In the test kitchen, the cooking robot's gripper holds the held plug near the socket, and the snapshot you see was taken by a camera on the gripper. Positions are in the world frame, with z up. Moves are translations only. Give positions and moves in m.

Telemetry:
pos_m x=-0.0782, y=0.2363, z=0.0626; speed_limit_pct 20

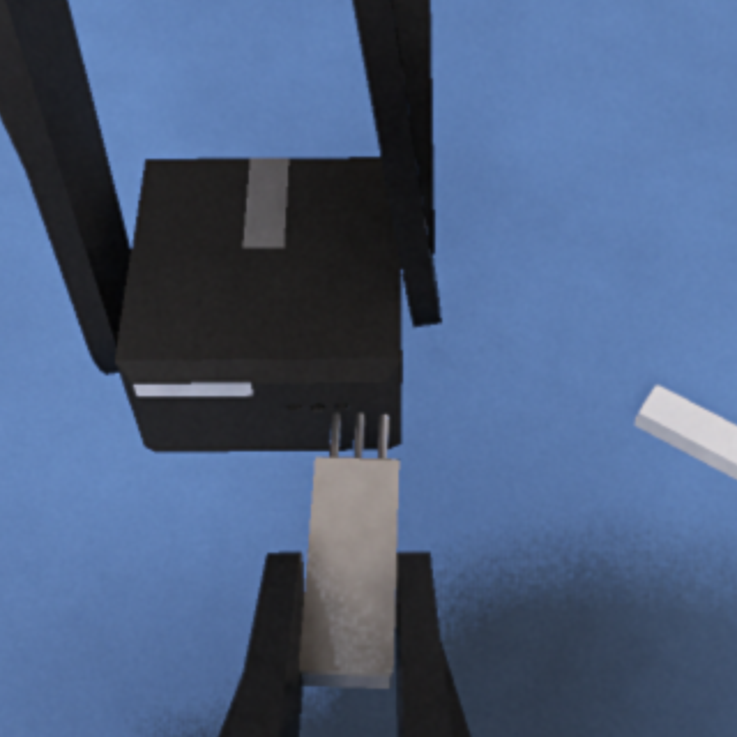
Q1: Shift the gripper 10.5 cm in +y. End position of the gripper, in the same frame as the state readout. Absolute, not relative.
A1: x=-0.0782, y=0.3413, z=0.0626
